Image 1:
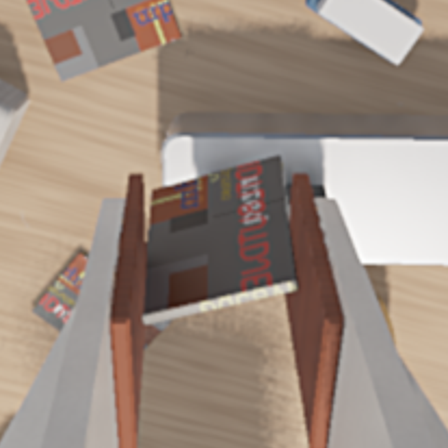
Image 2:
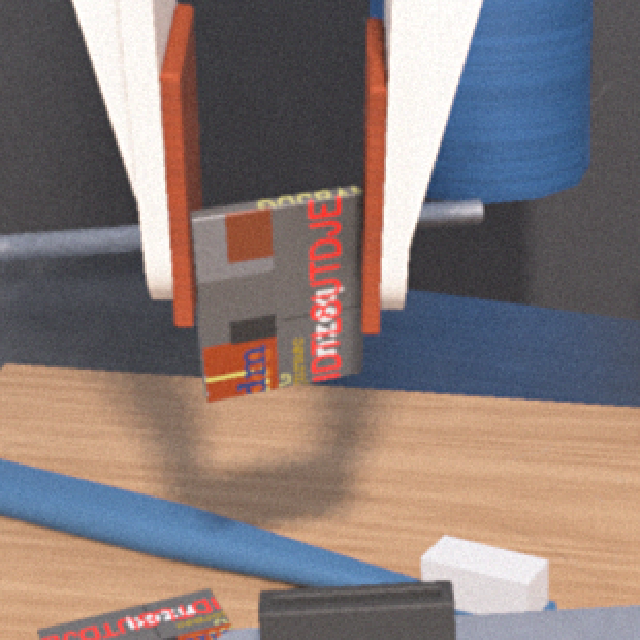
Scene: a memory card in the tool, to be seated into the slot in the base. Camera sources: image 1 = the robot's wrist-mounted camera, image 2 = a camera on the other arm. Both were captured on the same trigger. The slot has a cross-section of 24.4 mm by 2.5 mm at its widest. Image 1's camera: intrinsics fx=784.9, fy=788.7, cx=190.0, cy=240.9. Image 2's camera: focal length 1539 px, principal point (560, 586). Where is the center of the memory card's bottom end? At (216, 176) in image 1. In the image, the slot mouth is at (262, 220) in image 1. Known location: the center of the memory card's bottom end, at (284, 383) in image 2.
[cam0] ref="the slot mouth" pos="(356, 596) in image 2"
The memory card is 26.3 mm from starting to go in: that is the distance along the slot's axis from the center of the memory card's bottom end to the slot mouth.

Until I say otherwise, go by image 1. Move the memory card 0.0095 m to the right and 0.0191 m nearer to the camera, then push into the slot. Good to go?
Not yet. That move goes the wrong way. Swing the memory card's tail end 4° to the left and 16° nearer to the camera, pivoting on its leading end. Turn it 18° clockwise, as seen from its tail end. Move the memory card 0.0095 m to the right and 0.0191 m further from the camera. Then push it straight in.
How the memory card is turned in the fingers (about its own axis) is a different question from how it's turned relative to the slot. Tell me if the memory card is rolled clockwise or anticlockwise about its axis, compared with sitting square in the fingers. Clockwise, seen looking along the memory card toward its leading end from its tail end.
Anticlockwise
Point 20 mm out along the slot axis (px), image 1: (263, 260)
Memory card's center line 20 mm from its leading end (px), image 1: (217, 249)
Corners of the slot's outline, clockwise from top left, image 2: (274, 596), (437, 587), (438, 595), (273, 605)
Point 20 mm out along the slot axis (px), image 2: (348, 477)
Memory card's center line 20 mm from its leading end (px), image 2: (280, 274)
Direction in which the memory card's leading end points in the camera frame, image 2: [-0.10, 0.67, 0.74]
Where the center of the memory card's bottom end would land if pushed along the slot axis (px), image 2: (297, 535)
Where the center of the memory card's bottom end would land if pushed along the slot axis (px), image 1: (222, 133)
